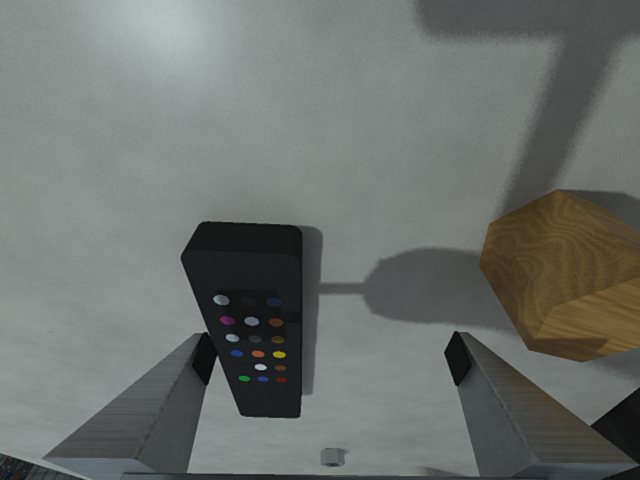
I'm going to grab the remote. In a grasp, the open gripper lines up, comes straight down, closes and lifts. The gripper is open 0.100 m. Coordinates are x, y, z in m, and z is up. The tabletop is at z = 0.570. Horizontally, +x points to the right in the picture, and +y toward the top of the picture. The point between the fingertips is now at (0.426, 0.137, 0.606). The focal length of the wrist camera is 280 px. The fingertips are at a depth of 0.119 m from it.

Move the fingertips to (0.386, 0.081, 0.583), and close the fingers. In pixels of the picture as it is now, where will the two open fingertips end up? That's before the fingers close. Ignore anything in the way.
(183, 354) and (344, 354)

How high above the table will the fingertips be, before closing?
0.013 m

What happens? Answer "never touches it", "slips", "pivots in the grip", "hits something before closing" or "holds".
holds
